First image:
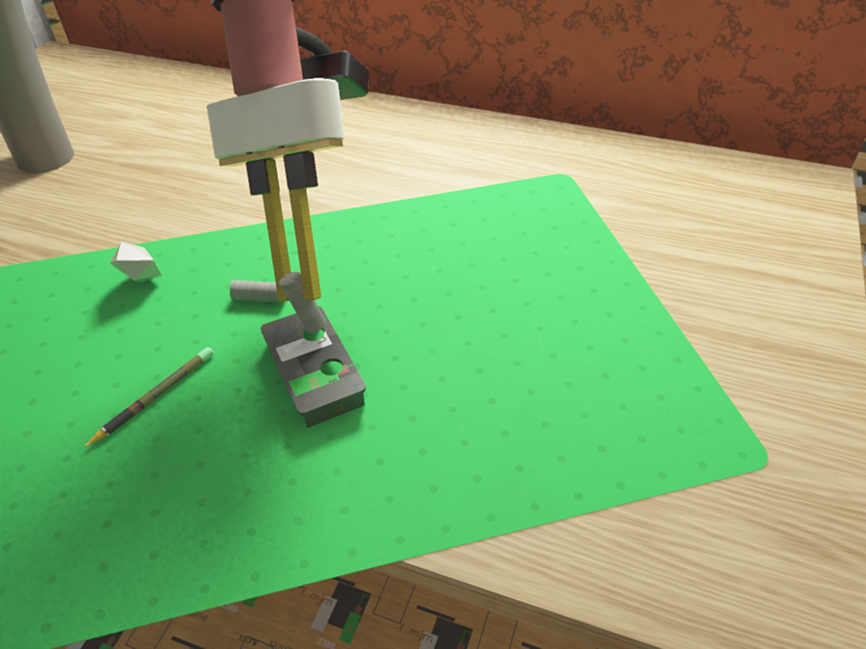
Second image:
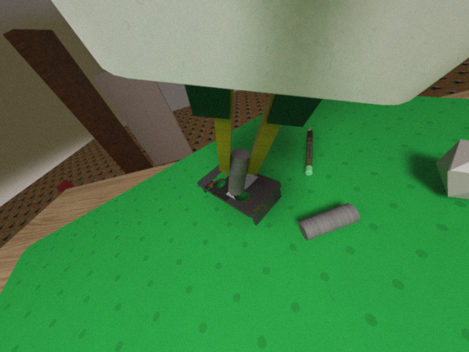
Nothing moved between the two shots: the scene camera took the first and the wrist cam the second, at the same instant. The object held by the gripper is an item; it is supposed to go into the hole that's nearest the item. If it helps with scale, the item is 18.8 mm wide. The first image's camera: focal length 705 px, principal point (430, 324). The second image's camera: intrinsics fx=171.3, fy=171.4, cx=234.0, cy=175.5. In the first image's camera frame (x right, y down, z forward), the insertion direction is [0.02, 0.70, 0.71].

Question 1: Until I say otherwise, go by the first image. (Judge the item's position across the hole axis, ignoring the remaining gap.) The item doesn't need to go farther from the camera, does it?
Yes, it does.
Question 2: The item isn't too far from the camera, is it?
No, it isn't.
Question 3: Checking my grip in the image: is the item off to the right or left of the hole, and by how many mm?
Right, 3.5 mm
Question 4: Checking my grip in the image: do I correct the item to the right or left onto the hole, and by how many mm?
Left, 3.5 mm
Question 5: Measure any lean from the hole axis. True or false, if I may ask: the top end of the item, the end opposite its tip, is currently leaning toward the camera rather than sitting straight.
False
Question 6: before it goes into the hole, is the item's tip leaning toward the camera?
yes
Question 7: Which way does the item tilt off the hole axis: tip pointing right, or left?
right
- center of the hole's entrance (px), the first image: (313, 333)
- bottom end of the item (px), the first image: (316, 326)
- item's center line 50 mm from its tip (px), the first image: (290, 279)
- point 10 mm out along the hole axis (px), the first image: (311, 325)
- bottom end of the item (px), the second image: (235, 189)
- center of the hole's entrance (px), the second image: (241, 194)
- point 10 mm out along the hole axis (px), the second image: (239, 189)
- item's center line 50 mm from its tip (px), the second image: (240, 154)
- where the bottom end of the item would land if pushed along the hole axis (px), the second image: (238, 195)
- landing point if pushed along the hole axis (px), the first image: (317, 334)
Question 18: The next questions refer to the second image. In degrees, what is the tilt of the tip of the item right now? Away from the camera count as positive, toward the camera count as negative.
+8.4°
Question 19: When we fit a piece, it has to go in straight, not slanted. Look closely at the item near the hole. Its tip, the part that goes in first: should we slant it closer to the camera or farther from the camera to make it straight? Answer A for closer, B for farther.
A
